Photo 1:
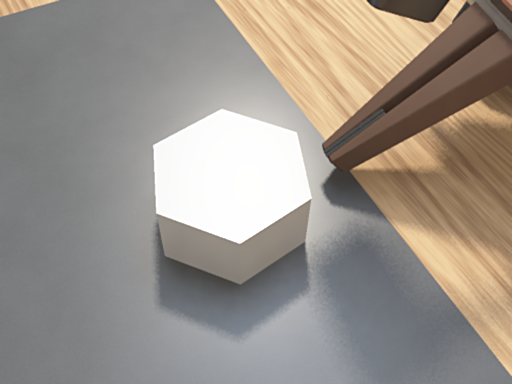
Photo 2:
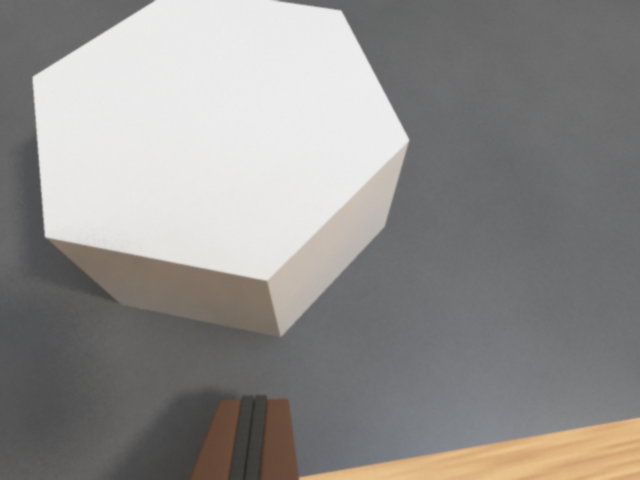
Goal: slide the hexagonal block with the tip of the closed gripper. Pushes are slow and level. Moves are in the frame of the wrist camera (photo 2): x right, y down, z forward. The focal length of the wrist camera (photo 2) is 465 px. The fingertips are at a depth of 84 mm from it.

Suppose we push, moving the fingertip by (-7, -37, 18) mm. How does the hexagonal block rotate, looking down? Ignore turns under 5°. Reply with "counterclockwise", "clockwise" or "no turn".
no turn

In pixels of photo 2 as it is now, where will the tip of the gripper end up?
(237, 223)

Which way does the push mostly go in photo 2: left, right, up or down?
up

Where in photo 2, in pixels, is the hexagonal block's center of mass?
(228, 160)

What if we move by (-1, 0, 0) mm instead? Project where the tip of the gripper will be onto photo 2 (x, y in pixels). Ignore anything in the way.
(253, 423)

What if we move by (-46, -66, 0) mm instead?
(3, 54)

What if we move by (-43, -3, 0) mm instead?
(16, 407)

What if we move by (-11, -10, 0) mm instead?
(198, 366)
